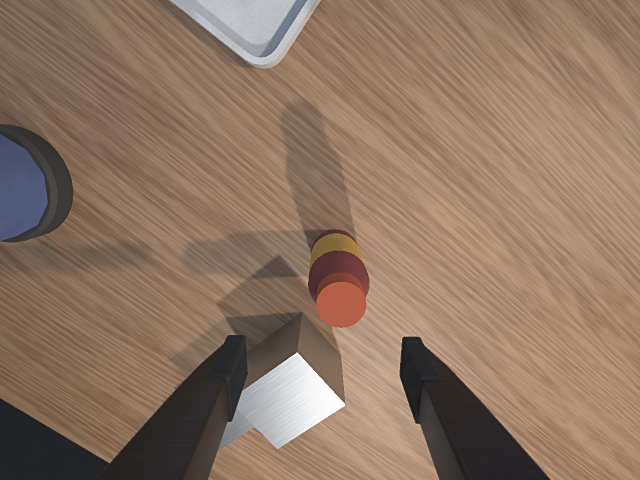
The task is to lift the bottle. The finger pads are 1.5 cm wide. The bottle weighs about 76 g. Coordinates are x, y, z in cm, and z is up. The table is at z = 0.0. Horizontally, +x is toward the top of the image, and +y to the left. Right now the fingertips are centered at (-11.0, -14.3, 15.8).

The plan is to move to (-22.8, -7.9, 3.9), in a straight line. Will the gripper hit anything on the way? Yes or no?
Yes
